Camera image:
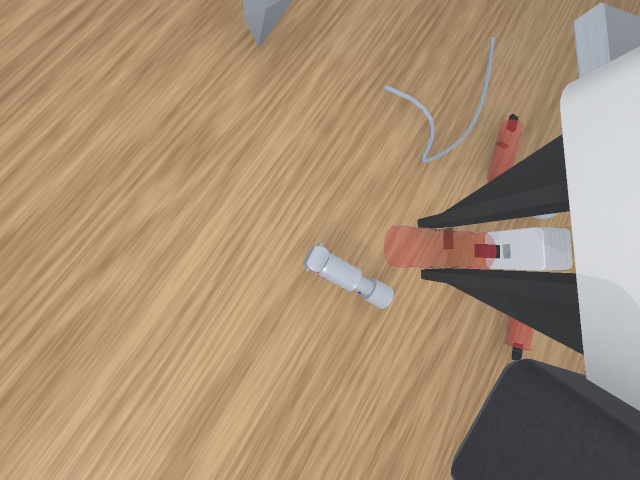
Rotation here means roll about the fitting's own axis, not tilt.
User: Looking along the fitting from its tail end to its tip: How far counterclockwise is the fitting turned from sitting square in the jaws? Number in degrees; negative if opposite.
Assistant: 0.0
